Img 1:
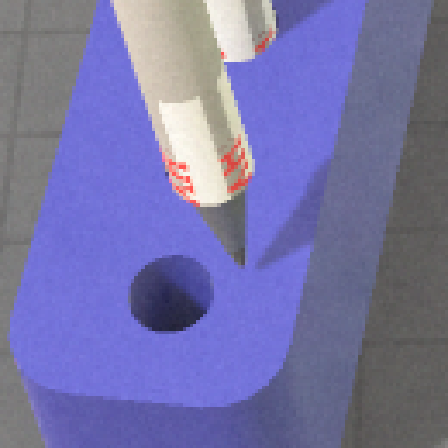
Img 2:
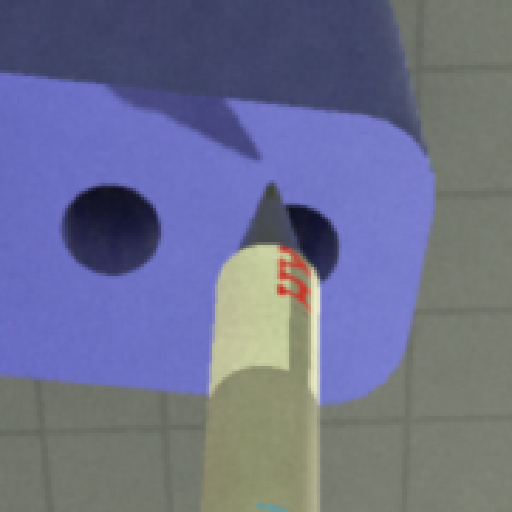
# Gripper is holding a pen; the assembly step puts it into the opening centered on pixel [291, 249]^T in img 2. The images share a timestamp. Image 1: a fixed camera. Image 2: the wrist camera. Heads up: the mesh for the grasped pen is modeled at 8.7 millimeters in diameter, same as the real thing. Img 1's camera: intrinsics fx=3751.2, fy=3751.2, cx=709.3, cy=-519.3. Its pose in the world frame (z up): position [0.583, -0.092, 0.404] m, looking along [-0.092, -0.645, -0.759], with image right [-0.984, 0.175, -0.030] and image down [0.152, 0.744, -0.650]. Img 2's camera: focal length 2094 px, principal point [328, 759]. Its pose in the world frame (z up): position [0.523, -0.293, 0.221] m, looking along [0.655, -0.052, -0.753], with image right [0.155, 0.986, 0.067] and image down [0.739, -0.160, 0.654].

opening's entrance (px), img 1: [171, 293]
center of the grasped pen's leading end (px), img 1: [241, 264]
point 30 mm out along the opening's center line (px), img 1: [130, 151]
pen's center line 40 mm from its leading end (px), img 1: [173, 46]
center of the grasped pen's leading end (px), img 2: [271, 185]
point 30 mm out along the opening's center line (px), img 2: [309, 415]
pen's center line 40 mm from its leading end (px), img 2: [262, 438]
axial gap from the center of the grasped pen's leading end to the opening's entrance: 2.8 mm
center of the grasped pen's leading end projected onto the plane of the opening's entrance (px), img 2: [270, 172]
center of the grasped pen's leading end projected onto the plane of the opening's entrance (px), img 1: [244, 276]
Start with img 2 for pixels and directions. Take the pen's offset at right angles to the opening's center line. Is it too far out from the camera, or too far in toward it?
Too far in toward the camera, 8.0 mm.
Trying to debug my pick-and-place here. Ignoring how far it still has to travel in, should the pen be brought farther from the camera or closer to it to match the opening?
Farther
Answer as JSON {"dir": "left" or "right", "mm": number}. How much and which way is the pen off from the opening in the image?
{"dir": "left", "mm": 1.1}
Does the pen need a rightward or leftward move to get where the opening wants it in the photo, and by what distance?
Rightward, 1.1 mm
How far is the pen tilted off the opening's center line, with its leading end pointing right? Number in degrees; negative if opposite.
+4
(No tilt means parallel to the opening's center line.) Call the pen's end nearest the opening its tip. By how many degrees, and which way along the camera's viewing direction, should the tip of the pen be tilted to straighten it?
3° away from the camera
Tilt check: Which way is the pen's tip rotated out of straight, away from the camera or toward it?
The tip is rotated 3° toward the camera.
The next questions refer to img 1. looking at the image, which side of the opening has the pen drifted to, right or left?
right
